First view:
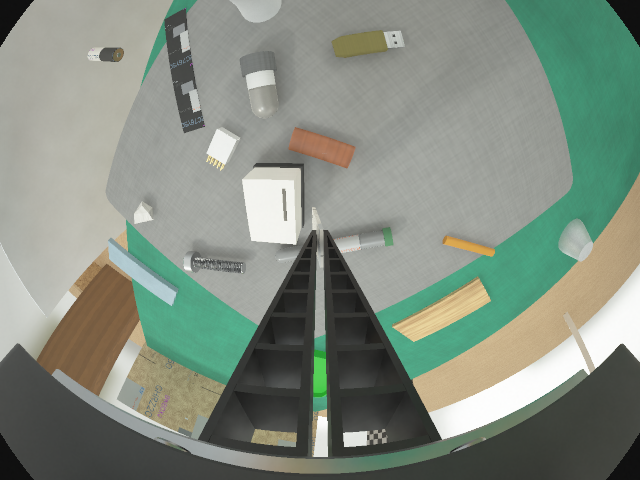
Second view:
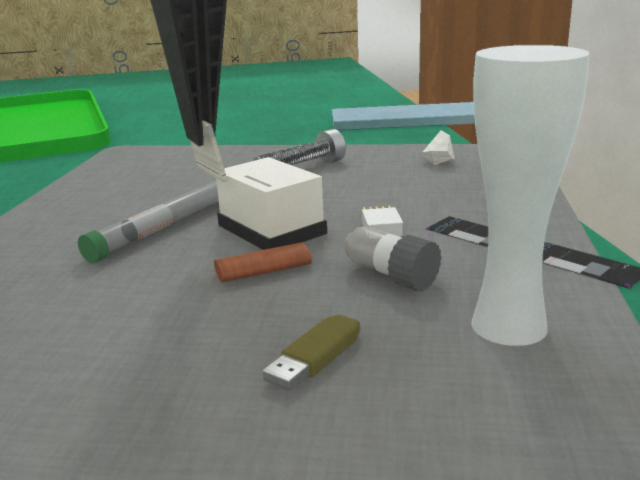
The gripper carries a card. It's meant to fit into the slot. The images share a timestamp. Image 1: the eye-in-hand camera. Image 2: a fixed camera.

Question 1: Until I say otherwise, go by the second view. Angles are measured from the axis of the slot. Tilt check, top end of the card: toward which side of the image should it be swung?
Right
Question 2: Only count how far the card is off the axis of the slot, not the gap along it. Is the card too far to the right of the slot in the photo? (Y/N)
N
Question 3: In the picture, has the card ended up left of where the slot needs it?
Yes
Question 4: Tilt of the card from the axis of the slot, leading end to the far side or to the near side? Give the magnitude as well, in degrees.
13 deg to the far side
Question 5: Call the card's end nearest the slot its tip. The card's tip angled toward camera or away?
away
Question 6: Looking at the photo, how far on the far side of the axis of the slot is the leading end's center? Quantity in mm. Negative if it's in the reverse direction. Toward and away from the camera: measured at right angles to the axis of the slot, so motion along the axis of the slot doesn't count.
-1.8
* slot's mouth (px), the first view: (284, 205)
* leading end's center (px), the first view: (313, 224)
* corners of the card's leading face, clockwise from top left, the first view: (311, 207), (315, 206), (315, 240), (312, 240)
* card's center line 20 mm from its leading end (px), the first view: (318, 238)
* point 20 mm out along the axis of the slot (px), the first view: (277, 220)
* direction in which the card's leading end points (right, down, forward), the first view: [-0.16, -0.48, 0.86]
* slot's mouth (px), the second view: (257, 180)
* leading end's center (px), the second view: (212, 174)
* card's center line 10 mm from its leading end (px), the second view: (207, 157)
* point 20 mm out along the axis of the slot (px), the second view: (254, 143)
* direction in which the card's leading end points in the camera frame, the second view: [0.16, 0.78, 0.61]
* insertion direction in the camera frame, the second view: [0.04, 0.92, 0.40]
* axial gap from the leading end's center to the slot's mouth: 6.0 mm
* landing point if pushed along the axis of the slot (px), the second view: (214, 185)
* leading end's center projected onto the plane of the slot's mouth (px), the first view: (314, 219)
